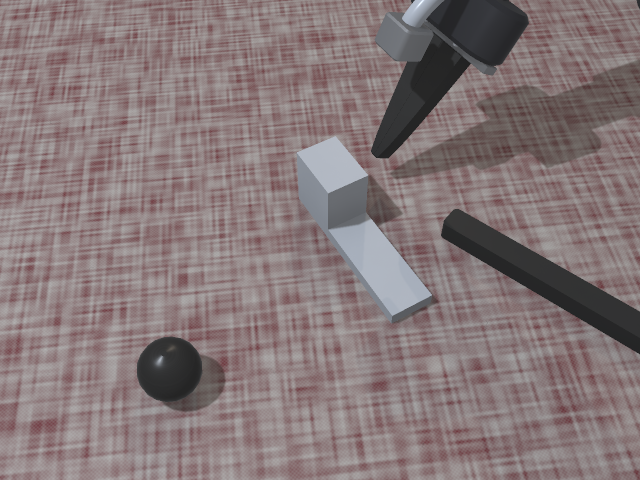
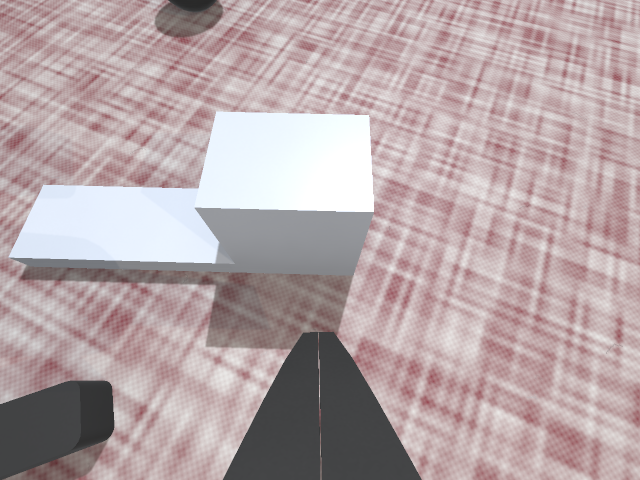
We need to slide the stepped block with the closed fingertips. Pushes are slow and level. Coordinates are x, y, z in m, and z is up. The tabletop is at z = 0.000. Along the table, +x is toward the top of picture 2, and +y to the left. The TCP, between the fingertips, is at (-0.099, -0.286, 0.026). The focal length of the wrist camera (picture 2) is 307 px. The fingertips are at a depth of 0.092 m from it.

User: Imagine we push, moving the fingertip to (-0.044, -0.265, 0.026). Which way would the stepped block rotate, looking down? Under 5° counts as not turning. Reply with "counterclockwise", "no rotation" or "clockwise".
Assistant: counterclockwise

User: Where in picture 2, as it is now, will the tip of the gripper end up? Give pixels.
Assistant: (261, 196)

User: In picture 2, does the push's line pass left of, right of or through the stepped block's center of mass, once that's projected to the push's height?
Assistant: Right of it

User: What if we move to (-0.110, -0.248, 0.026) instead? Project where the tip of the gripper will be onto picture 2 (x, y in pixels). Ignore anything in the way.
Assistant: (185, 395)

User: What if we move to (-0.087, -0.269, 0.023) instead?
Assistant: (266, 313)
